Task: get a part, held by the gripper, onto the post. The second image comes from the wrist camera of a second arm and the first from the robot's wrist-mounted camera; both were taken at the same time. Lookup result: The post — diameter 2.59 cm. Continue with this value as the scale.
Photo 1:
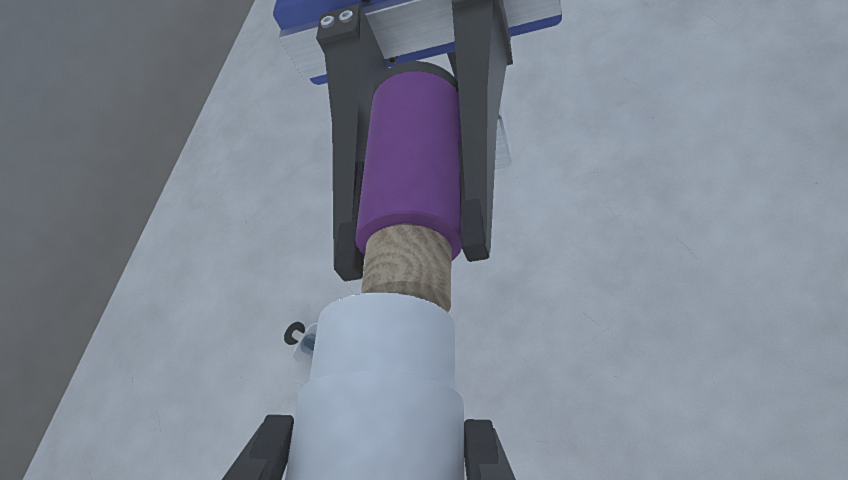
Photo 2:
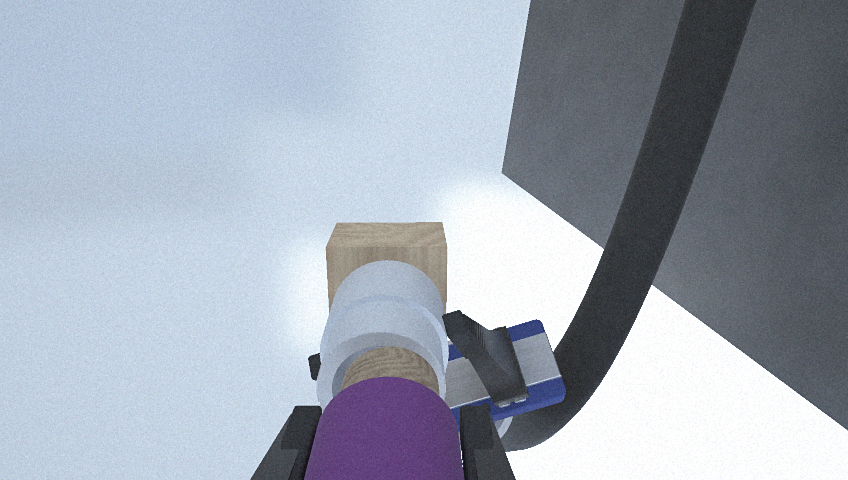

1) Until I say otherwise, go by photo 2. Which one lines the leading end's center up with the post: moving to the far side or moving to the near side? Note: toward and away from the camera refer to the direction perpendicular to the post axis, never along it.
near side
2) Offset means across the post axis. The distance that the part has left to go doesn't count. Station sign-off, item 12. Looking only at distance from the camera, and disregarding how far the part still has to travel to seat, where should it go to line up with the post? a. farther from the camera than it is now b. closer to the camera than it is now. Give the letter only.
b
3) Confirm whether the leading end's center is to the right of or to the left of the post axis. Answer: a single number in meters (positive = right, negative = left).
-0.0025
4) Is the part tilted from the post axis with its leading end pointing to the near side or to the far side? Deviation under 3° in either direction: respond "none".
none
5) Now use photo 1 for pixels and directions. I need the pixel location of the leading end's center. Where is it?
(387, 325)
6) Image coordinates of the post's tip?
(405, 310)
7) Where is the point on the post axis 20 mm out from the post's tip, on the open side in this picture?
(401, 378)
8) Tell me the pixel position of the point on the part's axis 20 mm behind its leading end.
(381, 397)
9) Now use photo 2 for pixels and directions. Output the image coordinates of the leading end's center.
(381, 390)
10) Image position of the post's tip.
(390, 386)
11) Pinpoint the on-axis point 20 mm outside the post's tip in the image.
(392, 351)
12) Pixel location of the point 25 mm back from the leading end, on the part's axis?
(384, 348)
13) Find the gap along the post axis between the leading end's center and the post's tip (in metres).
0.0069
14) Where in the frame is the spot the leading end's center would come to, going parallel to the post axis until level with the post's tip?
(380, 403)
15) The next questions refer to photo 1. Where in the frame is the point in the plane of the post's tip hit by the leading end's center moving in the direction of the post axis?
(388, 303)
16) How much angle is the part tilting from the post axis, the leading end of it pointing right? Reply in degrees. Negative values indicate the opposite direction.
-0.1
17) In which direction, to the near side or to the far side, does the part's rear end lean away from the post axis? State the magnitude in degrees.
0.6° to the far side
